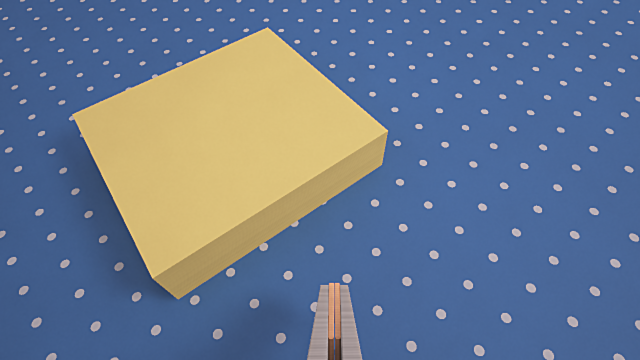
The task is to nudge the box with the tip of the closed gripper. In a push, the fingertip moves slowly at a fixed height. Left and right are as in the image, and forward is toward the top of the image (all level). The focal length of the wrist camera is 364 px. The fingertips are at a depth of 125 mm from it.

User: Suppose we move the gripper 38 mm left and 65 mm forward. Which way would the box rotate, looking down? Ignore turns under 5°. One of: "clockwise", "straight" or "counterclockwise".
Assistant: straight
